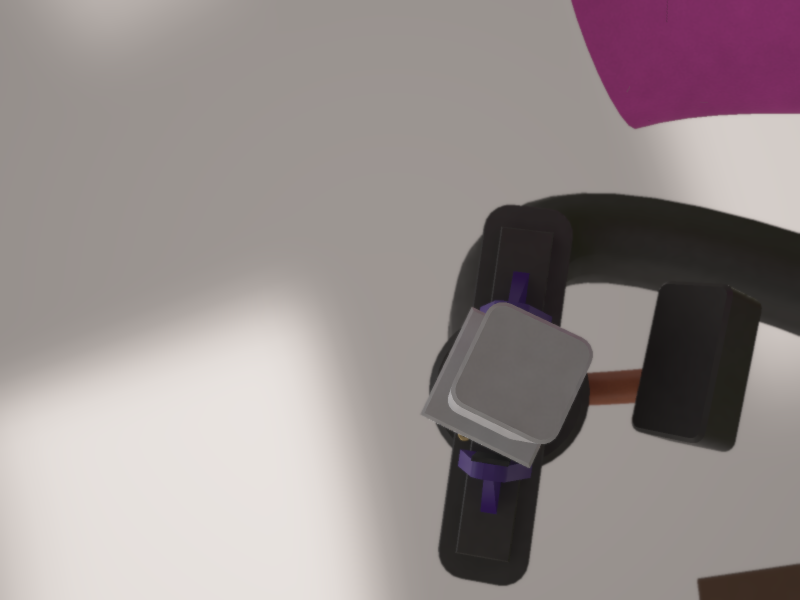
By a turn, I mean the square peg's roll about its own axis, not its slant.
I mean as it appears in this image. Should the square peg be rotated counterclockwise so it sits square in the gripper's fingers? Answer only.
yes
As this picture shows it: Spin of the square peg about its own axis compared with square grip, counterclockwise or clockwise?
clockwise
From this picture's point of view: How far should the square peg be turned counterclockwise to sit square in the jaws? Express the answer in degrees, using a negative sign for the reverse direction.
17.4
